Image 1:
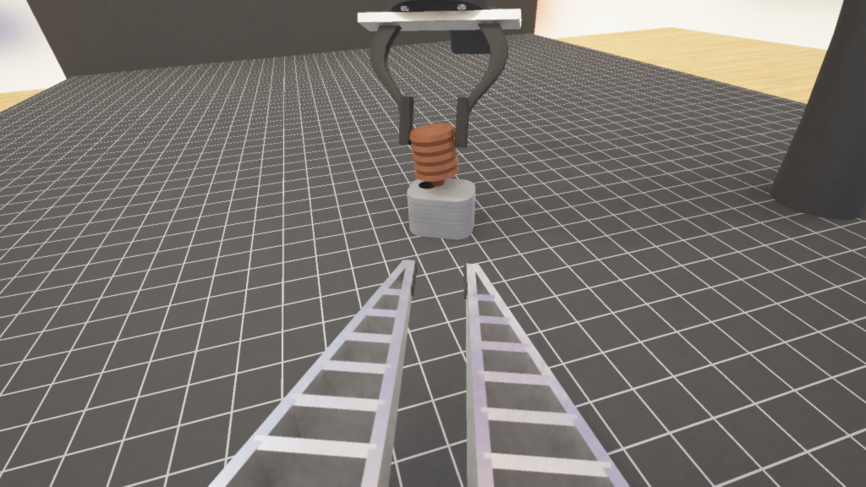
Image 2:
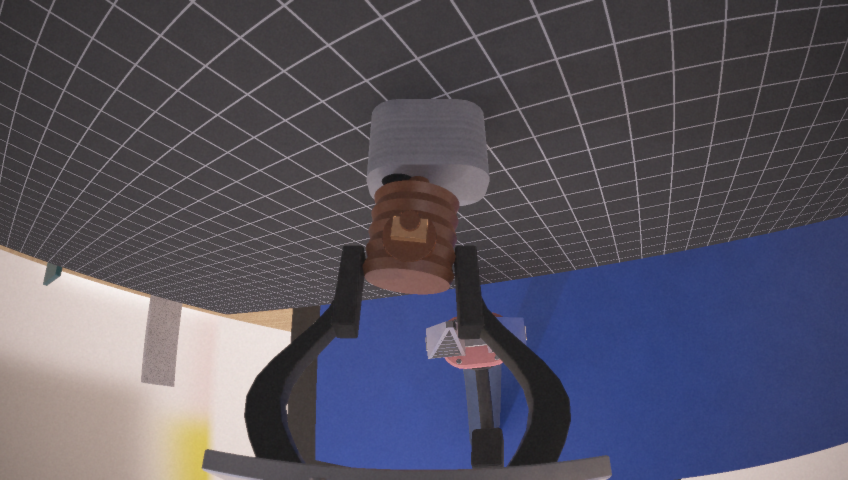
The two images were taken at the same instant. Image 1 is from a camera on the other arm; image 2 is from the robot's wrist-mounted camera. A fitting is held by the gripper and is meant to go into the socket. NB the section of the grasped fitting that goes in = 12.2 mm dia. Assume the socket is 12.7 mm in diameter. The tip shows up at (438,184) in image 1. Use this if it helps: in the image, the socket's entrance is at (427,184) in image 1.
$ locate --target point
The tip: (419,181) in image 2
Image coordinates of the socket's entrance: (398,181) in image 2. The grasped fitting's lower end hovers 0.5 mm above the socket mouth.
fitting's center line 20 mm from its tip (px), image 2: (413,230)

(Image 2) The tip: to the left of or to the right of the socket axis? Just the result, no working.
right

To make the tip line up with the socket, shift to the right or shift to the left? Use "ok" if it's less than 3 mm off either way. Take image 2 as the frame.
left

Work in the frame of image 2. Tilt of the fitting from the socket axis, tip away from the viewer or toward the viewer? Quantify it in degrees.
1° away
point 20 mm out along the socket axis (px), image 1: (426,158)

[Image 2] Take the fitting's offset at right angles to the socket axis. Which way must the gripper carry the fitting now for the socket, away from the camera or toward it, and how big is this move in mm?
Away from the camera, 2 mm.

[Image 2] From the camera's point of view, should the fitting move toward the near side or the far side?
Toward the far side.
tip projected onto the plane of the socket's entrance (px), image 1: (438,184)
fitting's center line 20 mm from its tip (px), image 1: (435,157)

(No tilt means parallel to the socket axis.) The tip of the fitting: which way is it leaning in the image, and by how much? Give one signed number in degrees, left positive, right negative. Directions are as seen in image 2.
-6°
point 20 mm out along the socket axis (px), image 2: (397,231)
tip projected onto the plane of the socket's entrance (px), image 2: (419,180)
